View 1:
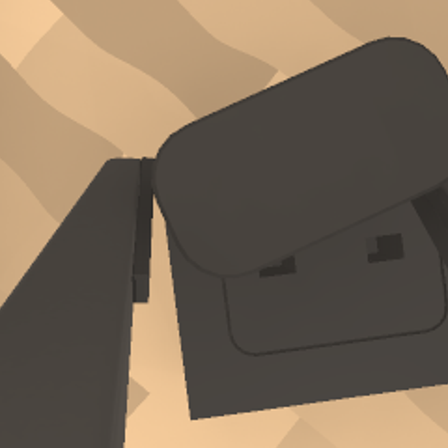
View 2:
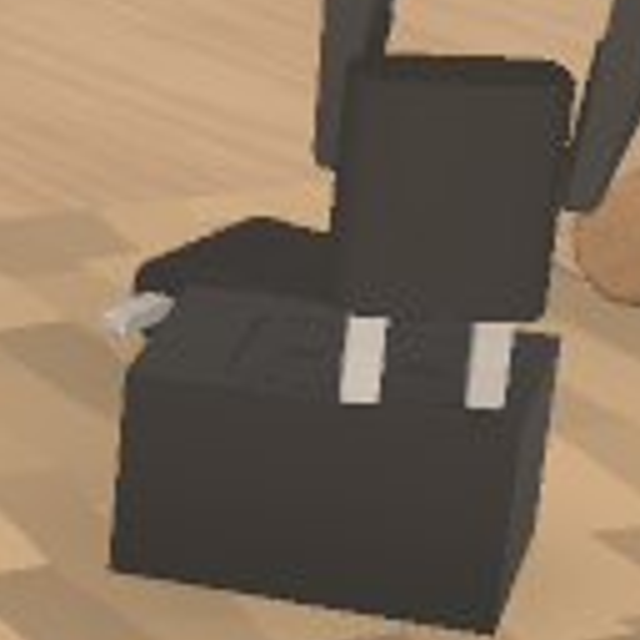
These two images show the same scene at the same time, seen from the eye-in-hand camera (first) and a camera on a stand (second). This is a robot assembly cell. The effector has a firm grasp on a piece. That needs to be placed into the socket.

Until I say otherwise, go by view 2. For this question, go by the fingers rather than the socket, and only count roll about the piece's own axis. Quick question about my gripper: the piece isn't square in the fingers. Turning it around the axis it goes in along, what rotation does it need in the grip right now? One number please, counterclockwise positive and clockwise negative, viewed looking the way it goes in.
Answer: -26°

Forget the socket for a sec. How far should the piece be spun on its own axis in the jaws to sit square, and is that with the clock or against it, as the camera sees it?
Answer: 26 degrees with the clock

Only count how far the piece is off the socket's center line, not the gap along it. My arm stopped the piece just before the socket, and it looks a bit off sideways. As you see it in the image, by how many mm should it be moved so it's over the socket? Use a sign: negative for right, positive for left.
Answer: +11 mm

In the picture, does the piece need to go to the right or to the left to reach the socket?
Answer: It needs to go to the left.

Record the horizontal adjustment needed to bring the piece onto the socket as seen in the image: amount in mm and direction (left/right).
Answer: 11 mm left

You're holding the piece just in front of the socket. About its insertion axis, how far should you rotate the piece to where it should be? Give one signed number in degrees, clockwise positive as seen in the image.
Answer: +17°

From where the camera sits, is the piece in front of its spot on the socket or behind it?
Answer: in front

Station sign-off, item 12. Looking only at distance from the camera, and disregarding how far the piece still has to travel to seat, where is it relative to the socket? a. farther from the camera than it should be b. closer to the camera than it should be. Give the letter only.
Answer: b
